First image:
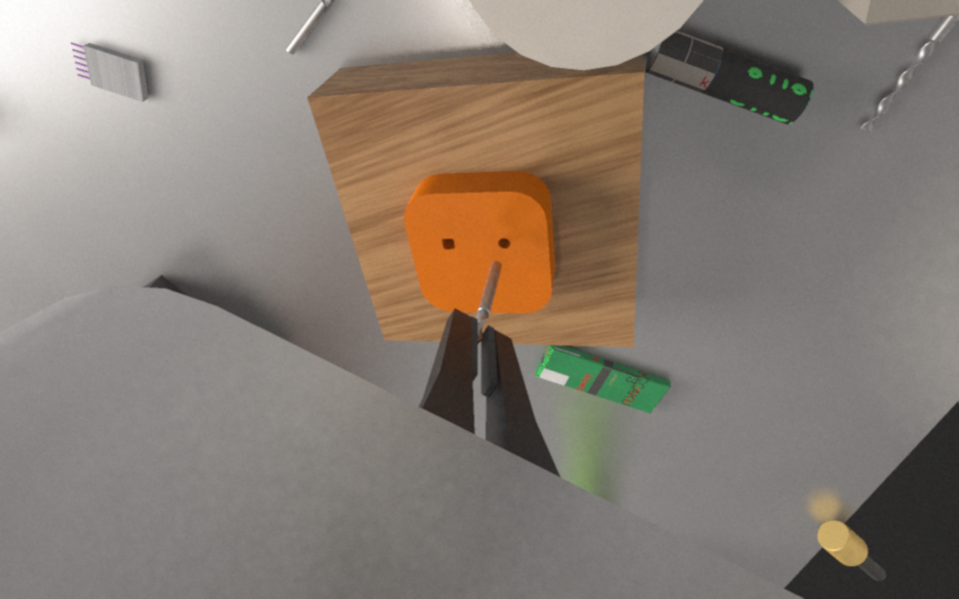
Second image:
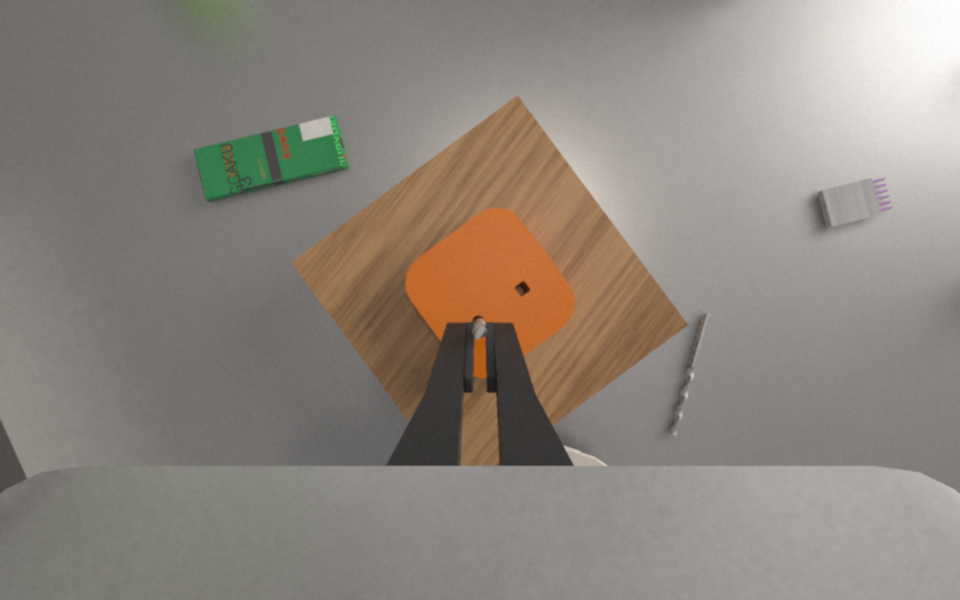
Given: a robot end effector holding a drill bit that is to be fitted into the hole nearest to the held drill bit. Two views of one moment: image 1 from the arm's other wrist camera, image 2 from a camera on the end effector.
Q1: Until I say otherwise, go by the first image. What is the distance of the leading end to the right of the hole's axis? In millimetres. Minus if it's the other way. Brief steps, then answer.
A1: Leading end at (496, 264), hole at (504, 243)
Gap along the axis ≈ 13.3 mm
Pushed straight in, it lands at (503, 242)
Its miss has a component of 1.4 px to the left
Scale that way ≈ 2.95 px/mm
Offset = 1.4 / 2.95 = 0.5 mm
Answer: -0.5
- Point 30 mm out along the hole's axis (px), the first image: (489, 298)
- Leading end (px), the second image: (479, 323)
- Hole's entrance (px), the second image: (478, 321)
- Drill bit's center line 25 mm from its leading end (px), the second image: (479, 327)
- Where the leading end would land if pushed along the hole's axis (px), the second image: (479, 322)
